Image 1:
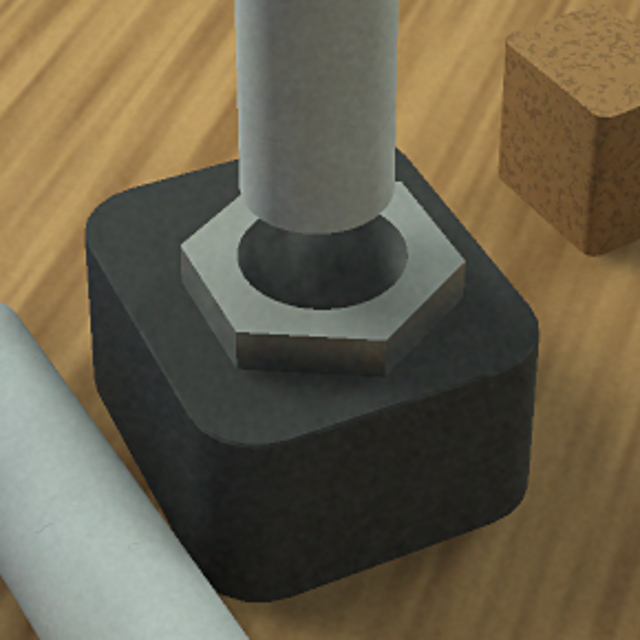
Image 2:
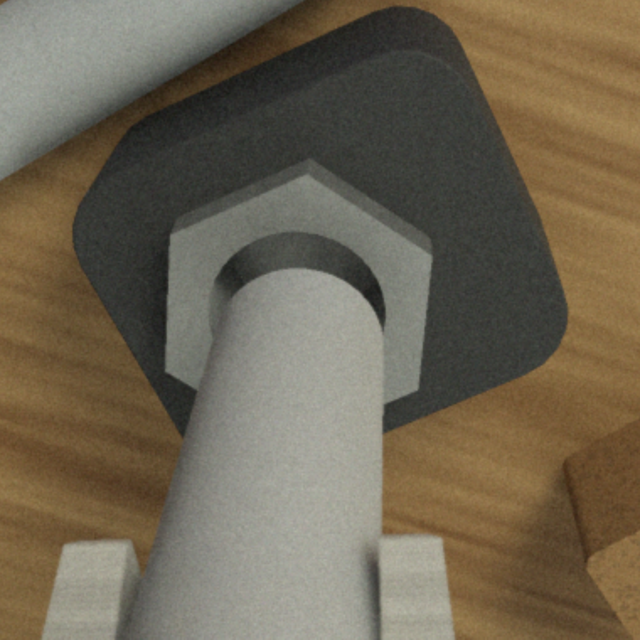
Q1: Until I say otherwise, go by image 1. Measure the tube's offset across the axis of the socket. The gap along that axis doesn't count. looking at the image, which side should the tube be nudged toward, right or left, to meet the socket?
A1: right
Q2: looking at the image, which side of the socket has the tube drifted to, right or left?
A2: left
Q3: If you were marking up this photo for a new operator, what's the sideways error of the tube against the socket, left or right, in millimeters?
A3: Left, 0.7 mm
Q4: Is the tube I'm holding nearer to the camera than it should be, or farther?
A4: It's farther than it should be.
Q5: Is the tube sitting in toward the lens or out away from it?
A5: out
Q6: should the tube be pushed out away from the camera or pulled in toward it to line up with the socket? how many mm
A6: pulled in toward the camera, 1.0 mm
